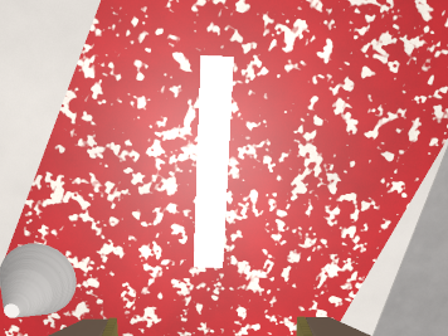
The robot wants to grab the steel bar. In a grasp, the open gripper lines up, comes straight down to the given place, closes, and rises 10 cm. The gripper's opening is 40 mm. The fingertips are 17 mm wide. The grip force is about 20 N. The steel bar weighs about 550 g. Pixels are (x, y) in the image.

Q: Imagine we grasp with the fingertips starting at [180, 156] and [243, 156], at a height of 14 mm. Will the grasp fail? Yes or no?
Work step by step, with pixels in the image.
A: Way in: clear.
The fingers overlap it by 15 mm from their tips.
Width at the pads: 18 mm
Once gripped, the pads press on it head-on.
Weight: about 550 g
Center of mass: [212, 163], 4 mm horizontally from the middle of where it's gripped
The pads can hold that.
Answer: No
